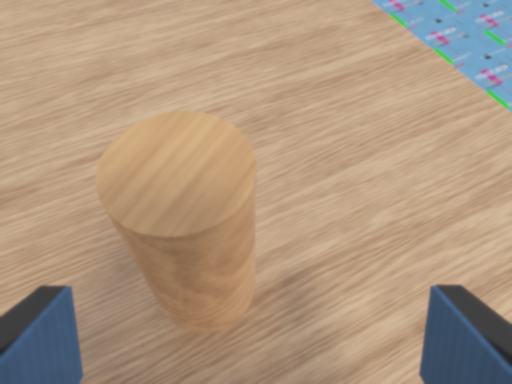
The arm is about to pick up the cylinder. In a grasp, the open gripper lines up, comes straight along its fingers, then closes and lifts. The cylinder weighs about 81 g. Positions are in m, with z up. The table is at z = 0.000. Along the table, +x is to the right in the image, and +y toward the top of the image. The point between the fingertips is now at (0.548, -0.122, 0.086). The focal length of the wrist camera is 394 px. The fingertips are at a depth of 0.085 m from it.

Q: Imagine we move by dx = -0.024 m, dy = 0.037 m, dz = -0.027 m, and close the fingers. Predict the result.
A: It's held firmly, and lifts cleanly.

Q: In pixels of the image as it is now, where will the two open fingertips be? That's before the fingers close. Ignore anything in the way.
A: (63, 238) and (293, 238)

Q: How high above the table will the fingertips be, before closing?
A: 0.059 m

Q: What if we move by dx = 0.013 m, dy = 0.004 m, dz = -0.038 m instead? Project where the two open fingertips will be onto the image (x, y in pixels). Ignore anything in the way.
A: (169, 352) and (416, 351)
